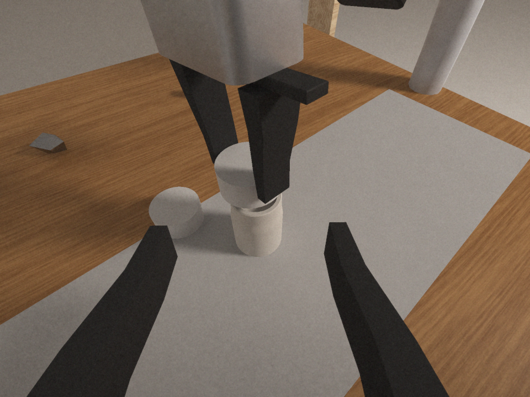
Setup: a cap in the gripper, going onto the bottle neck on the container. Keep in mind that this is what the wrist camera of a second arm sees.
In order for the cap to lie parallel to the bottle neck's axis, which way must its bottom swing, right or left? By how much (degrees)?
left, 1.5°
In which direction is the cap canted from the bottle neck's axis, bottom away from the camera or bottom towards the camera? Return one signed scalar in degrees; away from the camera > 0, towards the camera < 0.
-2.4
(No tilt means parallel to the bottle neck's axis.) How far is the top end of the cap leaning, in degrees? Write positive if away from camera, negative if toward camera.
+2.4°
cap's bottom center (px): [250, 184]
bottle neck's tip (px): [255, 194]
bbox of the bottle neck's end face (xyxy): [230, 176, 280, 215]
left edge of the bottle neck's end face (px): [230, 196]
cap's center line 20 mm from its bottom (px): [248, 166]
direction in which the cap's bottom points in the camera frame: [0.03, 0.66, 0.75]
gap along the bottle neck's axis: 12.6 mm
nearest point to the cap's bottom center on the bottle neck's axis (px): [255, 184]
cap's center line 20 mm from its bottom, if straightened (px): [249, 166]
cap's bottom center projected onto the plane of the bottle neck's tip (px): [251, 194]
